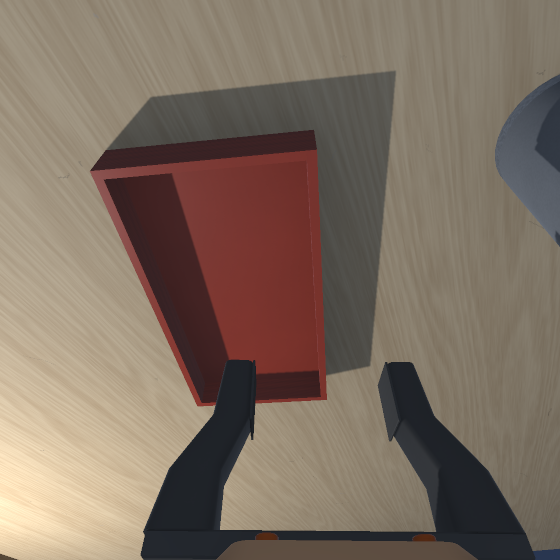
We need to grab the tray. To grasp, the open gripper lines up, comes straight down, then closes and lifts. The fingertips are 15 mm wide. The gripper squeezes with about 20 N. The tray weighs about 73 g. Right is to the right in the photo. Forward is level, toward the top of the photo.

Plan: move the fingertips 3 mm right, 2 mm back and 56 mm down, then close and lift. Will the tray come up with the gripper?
No.

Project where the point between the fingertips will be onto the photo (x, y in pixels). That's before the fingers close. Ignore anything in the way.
(317, 273)

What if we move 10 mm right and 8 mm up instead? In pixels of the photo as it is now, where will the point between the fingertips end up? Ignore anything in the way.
(348, 393)

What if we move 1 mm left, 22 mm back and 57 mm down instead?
(306, 302)

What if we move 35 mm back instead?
(313, 422)

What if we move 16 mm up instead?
(322, 414)
